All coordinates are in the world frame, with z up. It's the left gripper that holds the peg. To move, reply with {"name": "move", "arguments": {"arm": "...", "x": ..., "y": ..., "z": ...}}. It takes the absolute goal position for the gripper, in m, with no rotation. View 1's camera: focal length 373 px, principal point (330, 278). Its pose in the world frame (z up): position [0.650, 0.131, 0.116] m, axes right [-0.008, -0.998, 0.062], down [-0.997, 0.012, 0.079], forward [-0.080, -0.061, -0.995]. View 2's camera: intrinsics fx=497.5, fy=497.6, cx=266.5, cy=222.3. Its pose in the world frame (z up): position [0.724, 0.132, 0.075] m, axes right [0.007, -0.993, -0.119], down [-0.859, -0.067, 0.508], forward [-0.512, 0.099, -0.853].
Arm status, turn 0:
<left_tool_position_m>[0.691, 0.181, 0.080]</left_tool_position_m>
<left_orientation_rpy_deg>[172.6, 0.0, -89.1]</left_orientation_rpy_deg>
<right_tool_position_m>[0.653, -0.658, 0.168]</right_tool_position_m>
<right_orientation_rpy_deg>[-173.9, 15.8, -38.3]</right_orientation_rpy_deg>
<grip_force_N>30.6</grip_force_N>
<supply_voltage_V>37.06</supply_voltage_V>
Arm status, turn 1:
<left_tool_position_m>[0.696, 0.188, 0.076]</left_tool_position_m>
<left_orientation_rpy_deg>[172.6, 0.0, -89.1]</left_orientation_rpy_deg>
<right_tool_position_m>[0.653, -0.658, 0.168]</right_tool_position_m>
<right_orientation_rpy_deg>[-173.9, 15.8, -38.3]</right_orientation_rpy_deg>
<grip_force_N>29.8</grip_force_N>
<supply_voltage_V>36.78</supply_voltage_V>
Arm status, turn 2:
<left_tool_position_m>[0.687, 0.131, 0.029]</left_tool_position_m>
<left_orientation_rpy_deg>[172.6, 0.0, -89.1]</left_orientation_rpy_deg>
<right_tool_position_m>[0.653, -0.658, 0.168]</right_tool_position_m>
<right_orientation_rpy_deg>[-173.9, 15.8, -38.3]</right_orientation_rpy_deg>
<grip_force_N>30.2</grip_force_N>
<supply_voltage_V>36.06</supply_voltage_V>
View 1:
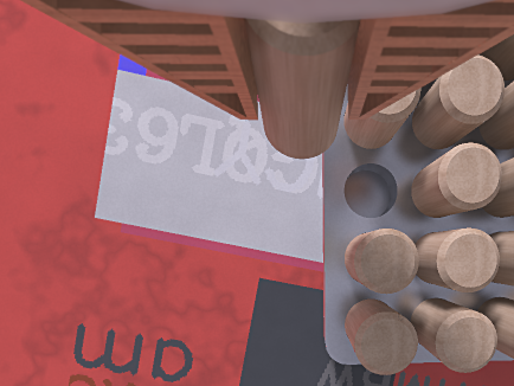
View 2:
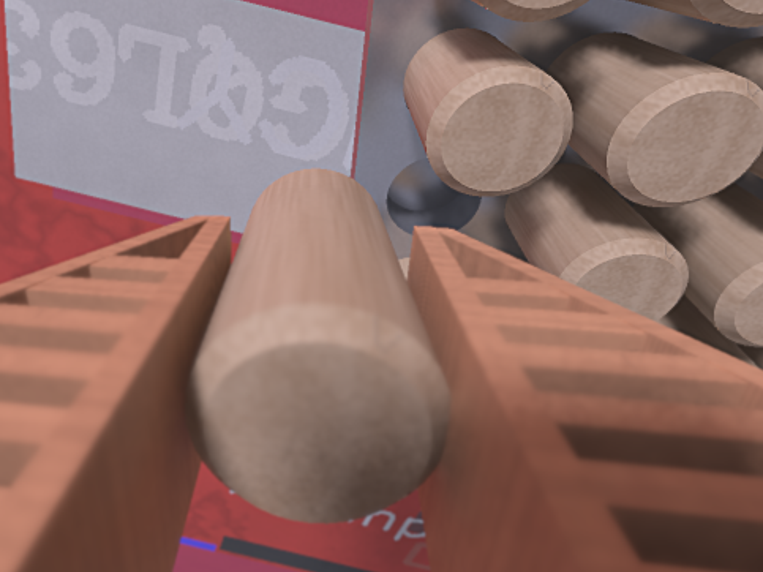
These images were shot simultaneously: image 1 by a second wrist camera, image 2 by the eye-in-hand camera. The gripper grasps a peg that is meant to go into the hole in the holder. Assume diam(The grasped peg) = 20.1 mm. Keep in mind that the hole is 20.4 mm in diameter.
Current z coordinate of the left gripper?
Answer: 0.029 m

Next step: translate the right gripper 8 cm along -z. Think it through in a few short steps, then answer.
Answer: Now at [0.653, -0.658, 0.168]
Move by [0.000, 0.000, -0.080]
x: 0.653 + 0.000 = 0.653
y: -0.658 + 0.000 = -0.658
z: 0.168 - 0.080 = 0.088
=> {"name": "move", "arguments": {"arm": "right", "x": 0.653, "y": -0.658, "z": 0.088}}
